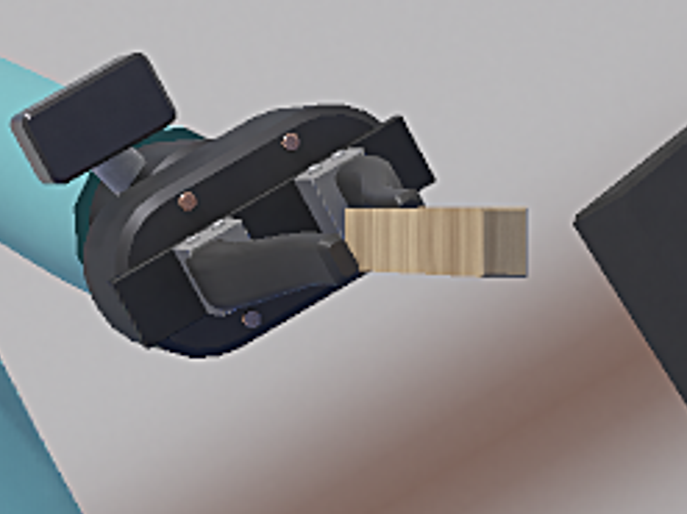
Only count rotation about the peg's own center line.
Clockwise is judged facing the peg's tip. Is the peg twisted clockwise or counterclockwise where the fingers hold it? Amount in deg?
Clockwise, 30 degrees

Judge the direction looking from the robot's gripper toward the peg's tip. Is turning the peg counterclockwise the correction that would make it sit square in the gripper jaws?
No
